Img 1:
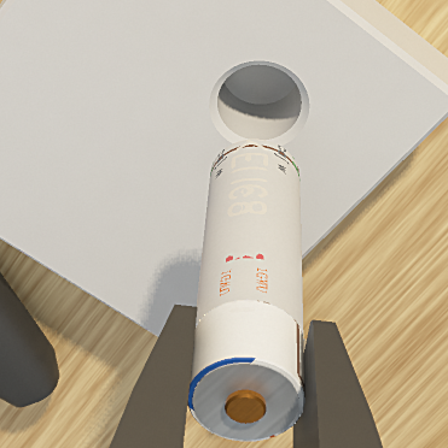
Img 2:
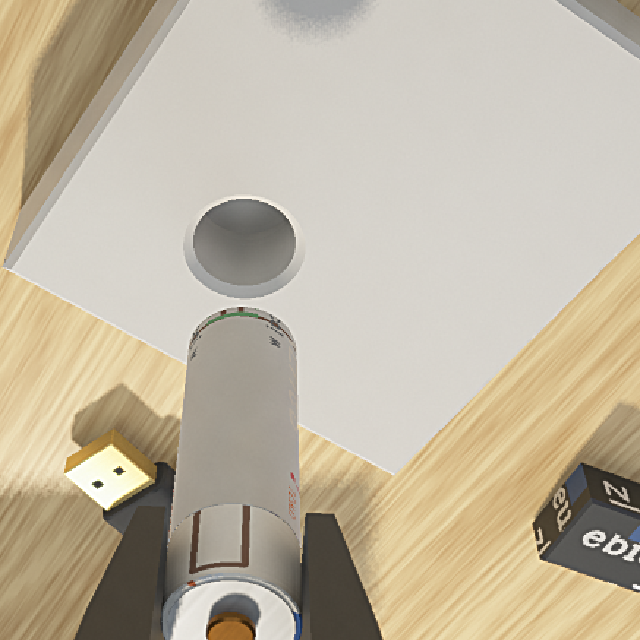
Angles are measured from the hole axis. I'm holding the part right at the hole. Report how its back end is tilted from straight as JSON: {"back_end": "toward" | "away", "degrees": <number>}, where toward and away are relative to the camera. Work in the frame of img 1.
{"back_end": "away", "degrees": 3}
